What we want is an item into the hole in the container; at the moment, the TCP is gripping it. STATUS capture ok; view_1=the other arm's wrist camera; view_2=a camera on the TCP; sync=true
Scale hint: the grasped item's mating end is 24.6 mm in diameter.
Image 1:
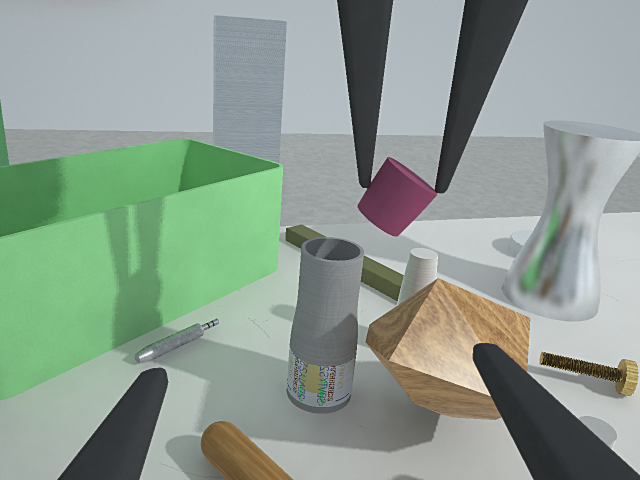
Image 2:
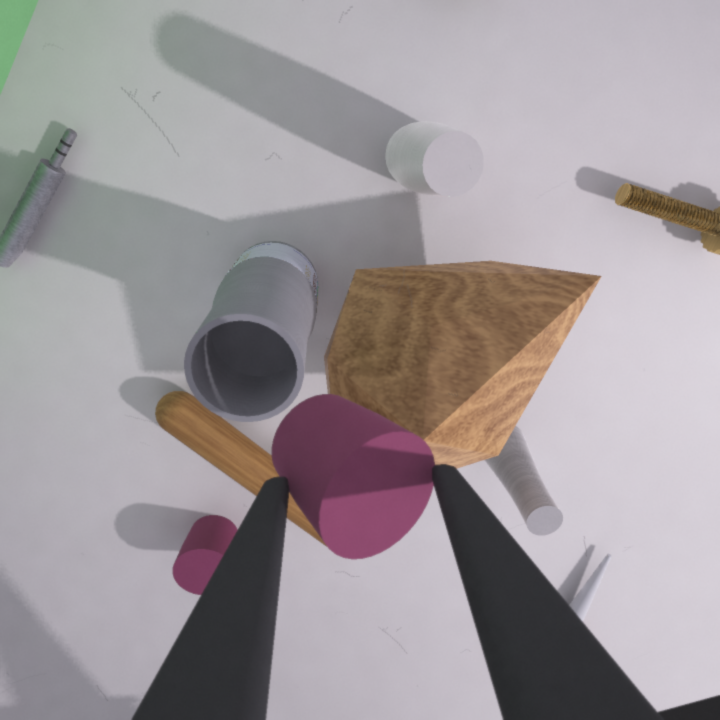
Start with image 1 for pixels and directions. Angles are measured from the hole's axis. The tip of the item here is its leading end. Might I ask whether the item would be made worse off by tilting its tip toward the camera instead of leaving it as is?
Yes

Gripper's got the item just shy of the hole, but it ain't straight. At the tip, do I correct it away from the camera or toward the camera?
Away

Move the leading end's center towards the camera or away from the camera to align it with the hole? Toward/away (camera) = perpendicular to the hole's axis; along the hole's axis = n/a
away

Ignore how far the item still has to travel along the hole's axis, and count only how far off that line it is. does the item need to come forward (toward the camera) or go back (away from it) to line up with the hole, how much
back, 7.4 mm

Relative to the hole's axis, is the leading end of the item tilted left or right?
left

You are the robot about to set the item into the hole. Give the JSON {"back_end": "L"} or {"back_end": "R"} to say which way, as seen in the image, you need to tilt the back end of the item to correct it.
{"back_end": "L"}

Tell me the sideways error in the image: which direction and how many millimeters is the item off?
Right, 18.4 mm

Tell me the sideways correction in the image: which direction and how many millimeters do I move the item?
Left, 18.4 mm
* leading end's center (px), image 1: (377, 220)
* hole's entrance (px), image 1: (332, 248)
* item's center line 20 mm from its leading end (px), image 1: (406, 183)
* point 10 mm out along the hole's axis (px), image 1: (334, 228)
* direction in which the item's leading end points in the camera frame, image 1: [-0.57, 0.76, 0.31]
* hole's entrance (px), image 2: (244, 370)
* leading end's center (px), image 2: (317, 440)
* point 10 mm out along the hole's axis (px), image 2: (238, 388)
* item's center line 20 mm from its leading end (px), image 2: (368, 485)
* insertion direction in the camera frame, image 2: [-0.06, -0.39, 0.92]
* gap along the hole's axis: 18.9 mm
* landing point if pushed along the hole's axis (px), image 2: (318, 400)
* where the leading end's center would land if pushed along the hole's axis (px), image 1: (372, 260)

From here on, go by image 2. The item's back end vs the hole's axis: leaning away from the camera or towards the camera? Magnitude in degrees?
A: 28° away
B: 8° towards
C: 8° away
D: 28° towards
B

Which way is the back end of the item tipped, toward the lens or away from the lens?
Toward the lens
